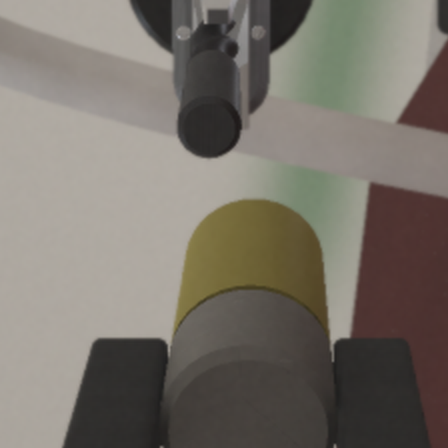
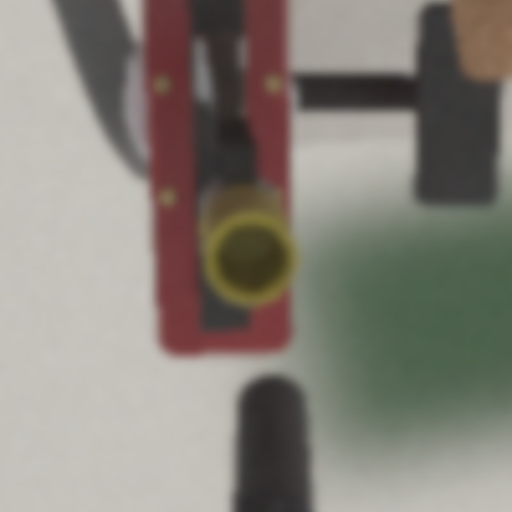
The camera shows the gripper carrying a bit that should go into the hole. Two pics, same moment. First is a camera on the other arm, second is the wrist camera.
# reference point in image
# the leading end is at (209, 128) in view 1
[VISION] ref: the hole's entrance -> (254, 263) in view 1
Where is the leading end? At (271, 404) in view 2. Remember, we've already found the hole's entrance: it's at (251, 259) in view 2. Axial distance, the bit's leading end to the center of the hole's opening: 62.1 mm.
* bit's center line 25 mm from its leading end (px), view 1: (211, 98)
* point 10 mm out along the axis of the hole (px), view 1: (255, 235)
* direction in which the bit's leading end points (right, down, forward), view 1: [0.04, 0.17, -0.98]
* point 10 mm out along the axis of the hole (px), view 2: (254, 271)
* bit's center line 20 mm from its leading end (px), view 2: (272, 451)
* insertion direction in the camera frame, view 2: [-0.13, -0.36, 0.92]
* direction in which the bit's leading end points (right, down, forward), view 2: [-0.06, -0.39, 0.92]
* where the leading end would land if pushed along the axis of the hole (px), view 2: (249, 302)
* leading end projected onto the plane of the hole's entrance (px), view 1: (187, 267)
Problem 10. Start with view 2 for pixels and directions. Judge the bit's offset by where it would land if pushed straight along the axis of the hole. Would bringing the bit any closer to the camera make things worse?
No
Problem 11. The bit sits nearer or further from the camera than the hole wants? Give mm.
Further, 9.5 mm.
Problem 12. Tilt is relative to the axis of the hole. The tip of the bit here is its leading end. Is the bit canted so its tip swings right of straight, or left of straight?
Right
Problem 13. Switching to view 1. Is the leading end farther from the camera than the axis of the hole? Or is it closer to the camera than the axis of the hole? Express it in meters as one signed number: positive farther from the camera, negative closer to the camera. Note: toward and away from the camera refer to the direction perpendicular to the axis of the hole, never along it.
0.0017
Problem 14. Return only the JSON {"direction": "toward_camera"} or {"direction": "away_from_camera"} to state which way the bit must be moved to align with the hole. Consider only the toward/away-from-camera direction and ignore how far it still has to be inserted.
{"direction": "toward_camera"}
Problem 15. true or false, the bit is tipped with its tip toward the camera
true
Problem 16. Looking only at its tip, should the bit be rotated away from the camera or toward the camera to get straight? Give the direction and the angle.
Away from the camera, 4°
